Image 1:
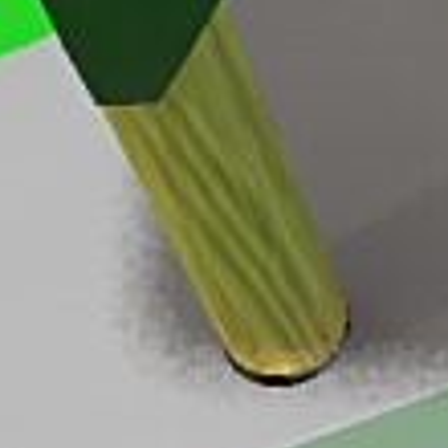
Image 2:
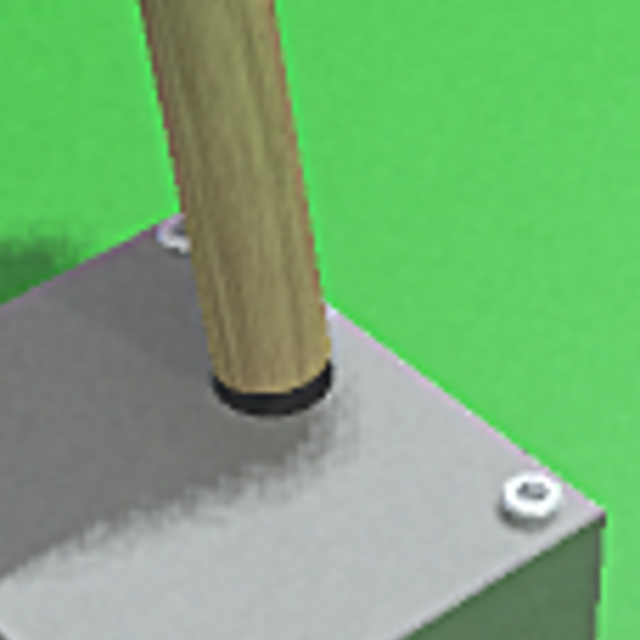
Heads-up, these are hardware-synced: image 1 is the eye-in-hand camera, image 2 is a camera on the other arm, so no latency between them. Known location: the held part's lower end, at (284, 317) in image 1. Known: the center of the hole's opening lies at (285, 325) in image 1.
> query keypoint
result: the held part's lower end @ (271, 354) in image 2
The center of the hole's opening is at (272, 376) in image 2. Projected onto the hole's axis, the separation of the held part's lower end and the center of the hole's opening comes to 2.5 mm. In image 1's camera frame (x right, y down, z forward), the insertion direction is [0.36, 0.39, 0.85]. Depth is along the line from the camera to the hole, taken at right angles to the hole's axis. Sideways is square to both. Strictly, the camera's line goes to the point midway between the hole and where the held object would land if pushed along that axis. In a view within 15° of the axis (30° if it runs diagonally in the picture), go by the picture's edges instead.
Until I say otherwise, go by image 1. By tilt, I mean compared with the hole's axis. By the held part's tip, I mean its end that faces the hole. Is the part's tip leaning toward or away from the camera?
It's leaning toward the camera.
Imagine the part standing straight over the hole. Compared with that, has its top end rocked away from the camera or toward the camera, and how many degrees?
Away from the camera, 2 degrees.
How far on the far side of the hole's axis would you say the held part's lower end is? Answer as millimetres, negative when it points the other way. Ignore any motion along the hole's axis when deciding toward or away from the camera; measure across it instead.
-0.6
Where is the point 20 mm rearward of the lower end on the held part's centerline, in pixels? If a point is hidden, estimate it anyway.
(234, 212)
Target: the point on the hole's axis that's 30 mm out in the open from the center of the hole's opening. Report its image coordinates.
(188, 192)
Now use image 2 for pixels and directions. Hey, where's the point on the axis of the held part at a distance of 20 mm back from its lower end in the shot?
(244, 208)
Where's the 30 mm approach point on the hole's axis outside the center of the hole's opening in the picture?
(262, 155)
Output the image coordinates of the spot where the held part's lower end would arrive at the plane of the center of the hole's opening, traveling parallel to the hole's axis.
(272, 372)
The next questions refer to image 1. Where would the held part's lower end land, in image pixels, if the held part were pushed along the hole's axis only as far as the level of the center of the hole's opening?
(291, 327)
